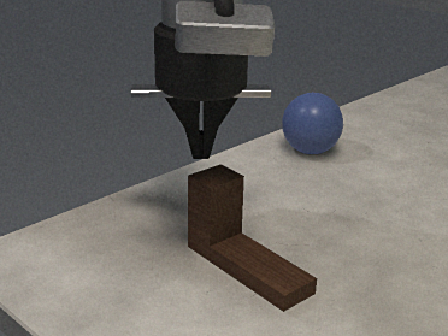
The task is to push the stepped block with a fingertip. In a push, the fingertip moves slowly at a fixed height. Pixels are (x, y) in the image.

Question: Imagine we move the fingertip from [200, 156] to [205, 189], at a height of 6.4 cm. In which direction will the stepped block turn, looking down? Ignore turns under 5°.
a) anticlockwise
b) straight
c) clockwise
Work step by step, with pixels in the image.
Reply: In the image, it goes mostly down.
The center of mass is at [232, 234]. Projected to the push's height, it's at [234, 193].
The push's line passes left of the center of mass.
Pushing down, left of the center of mass, turns it counterclockwise.
Answer: a
